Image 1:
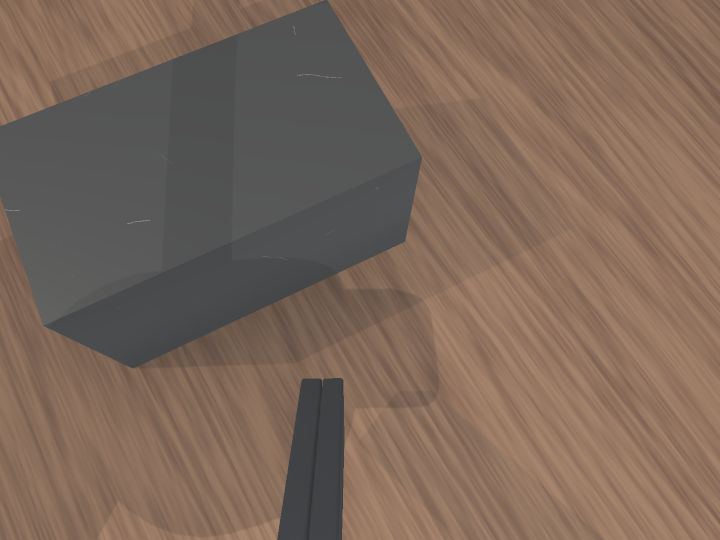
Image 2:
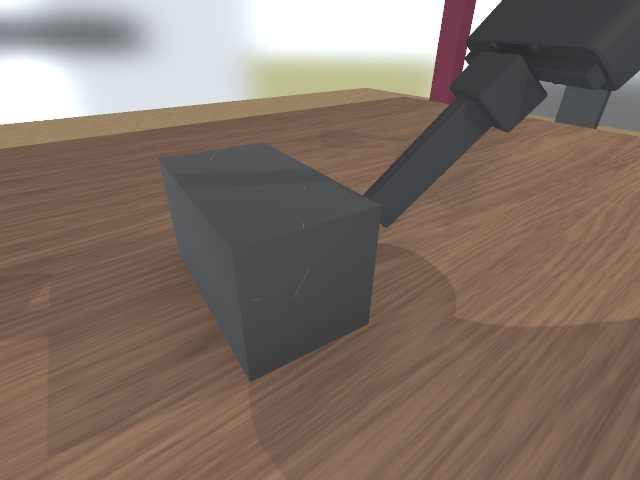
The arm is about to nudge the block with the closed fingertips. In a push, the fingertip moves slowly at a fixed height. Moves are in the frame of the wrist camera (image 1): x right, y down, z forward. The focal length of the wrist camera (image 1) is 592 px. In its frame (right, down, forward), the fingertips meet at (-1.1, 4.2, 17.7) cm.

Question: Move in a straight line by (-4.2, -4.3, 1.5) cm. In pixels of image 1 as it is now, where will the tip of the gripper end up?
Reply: (197, 265)

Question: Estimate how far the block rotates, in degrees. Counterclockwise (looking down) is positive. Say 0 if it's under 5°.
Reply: -20
